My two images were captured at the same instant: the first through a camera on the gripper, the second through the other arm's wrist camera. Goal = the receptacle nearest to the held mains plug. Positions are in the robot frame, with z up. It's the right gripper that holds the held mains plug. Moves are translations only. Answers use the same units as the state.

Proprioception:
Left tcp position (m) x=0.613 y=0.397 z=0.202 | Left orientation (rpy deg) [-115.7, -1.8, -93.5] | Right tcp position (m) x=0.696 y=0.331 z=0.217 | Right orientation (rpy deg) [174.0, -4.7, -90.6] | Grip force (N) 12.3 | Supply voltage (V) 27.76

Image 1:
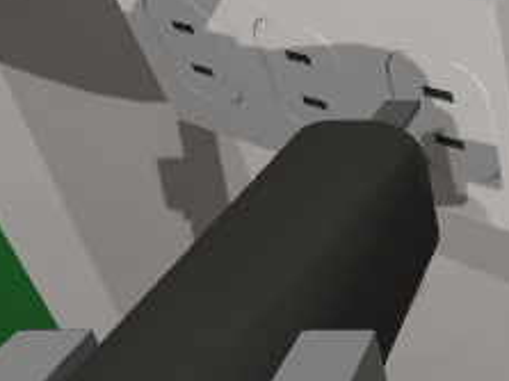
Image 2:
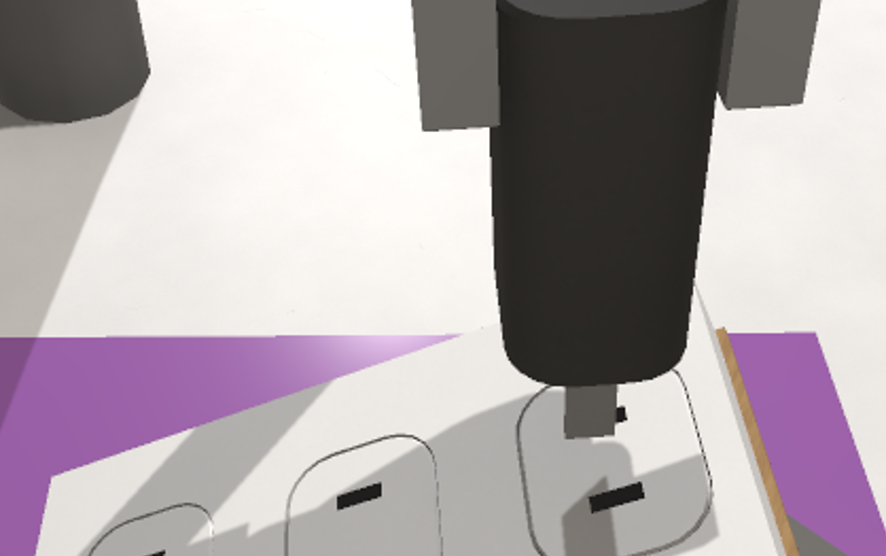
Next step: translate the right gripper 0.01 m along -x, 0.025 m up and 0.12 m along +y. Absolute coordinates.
x=0.686 y=0.451 z=0.242
